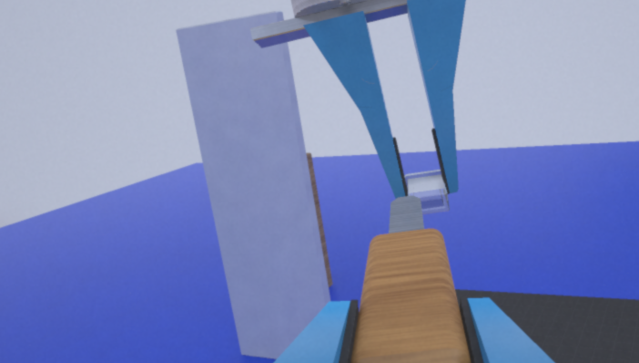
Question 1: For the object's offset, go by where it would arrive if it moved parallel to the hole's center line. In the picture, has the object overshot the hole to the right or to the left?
It has overshot to the left.
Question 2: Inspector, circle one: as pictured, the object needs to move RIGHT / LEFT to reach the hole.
Right
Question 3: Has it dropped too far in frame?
No
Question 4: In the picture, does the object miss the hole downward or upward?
It misses upward in the picture.
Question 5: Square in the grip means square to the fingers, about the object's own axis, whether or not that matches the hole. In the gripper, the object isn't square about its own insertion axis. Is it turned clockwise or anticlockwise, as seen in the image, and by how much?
anticlockwise, 6°
